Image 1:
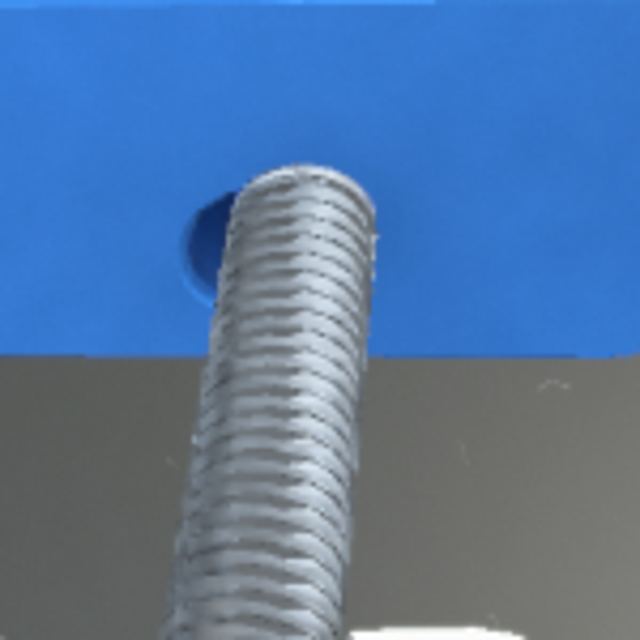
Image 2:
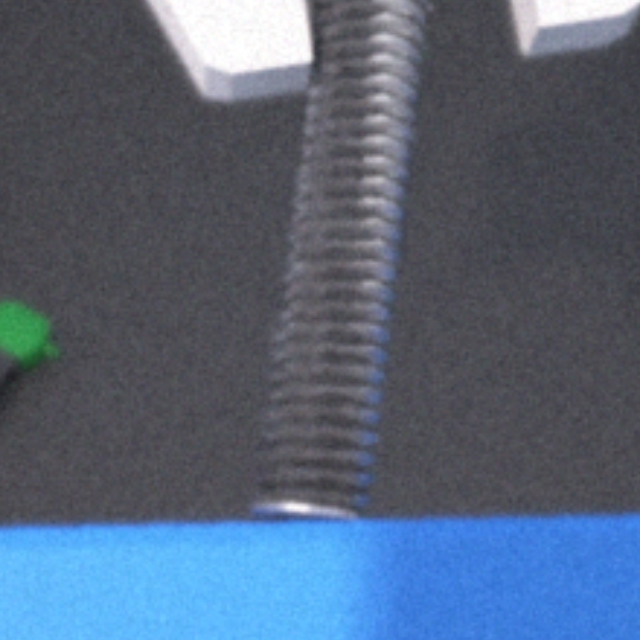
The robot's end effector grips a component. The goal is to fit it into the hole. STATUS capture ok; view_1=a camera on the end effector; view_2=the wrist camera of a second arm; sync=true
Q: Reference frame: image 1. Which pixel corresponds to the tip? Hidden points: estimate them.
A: [303, 217]
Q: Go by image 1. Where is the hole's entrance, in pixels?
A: [264, 252]
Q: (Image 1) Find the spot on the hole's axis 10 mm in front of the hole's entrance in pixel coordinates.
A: [279, 376]
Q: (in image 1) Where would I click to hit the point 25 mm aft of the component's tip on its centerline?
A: [258, 573]
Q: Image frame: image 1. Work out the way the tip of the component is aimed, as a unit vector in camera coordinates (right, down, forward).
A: [0.24, -0.72, 0.65]
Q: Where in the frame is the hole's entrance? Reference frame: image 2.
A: [326, 538]
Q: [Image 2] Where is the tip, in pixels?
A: [307, 521]
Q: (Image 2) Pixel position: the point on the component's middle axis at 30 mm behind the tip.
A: [363, 87]
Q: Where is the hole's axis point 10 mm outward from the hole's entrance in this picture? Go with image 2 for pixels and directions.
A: [321, 393]
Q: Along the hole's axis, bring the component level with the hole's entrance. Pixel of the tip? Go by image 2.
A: [308, 535]
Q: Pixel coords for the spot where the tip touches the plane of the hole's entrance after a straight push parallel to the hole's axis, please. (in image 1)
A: [302, 206]
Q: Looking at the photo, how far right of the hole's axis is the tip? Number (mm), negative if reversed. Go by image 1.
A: +2
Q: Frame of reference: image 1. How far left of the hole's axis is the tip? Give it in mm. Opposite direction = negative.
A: -2
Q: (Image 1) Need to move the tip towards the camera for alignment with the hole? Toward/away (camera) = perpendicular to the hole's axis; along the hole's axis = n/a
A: No
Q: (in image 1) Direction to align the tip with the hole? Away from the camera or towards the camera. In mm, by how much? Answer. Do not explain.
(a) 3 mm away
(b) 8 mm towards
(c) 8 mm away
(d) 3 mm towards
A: a
